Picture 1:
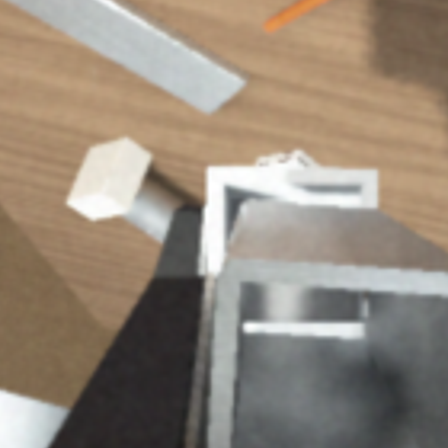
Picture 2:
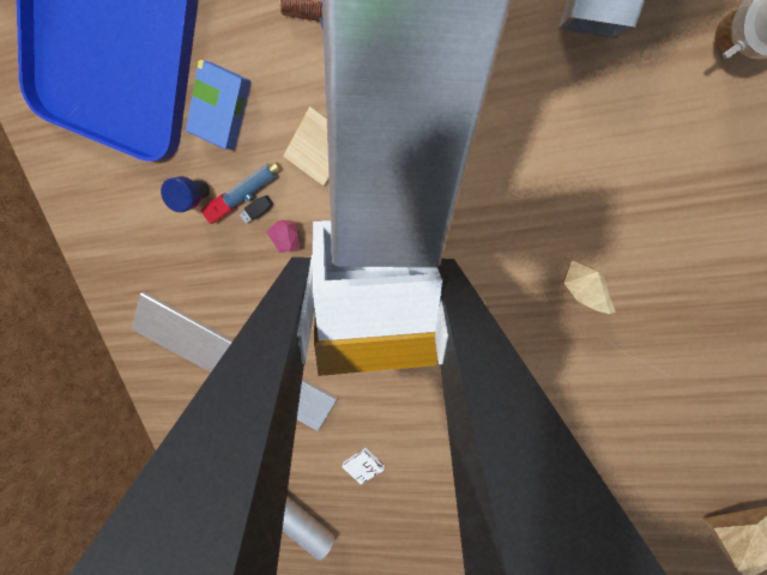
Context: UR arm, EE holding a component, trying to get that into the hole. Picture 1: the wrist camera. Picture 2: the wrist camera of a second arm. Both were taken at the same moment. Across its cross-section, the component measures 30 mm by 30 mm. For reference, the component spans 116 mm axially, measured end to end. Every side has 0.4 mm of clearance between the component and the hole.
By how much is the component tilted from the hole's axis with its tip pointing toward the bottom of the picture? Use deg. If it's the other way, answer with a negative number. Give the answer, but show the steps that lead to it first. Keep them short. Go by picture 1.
Tip at (308, 275)
50 mm back along its center line: (320, 311)
If it were straight, that would be at (311, 246)
The difference has a component of 65.2 px toward the bottom of the picture
At about 6.05 px/mm, that's 65.2 / 6.05 = 10.8 mm
Its tail end leans asin(10.8 / 50) = 12° that way, so its tip points toward the top of the picture
Answer: -12

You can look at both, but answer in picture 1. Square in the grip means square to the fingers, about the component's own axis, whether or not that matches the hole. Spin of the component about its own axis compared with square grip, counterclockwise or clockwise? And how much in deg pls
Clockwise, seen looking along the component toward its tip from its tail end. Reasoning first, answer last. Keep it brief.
Across its tip, its midline runs from (236, 270) to (379, 280)
Square in the fingers, that would run from (236, 277) to (380, 273)
So it's rolled about 5° clockwise
Answer: 5° clockwise

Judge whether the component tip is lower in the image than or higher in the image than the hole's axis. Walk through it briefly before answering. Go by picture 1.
Tip at (308, 275), hole at (293, 253)
Gap along the axis ≈ 10.6 mm
Pushed straight in, it lands at (308, 280)
Its miss has a component of 26.9 px toward the bottom of the picture
Scale that way ≈ 4.55 px/mm
Offset = 26.9 / 4.55 = 5.9 mm
Answer: Lower

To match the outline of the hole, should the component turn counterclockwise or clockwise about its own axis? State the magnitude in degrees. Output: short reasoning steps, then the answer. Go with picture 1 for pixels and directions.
Across its tip, its midline runs from (236, 270) to (379, 280)
Matched to the hole, that would run from (236, 275) to (380, 275)
So it's rolled about 4° clockwise
Answer: 4° counterclockwise

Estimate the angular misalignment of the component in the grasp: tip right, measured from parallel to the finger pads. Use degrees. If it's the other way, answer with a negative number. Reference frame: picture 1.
-4

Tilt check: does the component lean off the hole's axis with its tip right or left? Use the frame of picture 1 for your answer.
Left

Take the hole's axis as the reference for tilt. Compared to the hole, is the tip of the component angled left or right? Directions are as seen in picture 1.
Left.
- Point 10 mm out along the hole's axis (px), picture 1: (293, 247)
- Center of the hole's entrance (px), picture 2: (371, 248)
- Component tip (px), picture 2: (384, 228)
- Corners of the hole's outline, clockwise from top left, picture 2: (322, 226), (410, 221), (428, 274), (324, 281)
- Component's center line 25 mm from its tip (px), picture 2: (392, 154)
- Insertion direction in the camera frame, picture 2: [-0.02, 0.77, 0.63]
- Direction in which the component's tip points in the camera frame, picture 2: [-0.07, 0.62, 0.78]
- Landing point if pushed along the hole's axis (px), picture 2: (384, 258)

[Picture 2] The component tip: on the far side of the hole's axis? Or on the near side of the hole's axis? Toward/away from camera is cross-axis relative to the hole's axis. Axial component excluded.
Near side

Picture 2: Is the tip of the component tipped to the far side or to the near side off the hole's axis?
Far side

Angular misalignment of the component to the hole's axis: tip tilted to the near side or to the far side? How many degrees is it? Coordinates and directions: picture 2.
12° to the far side
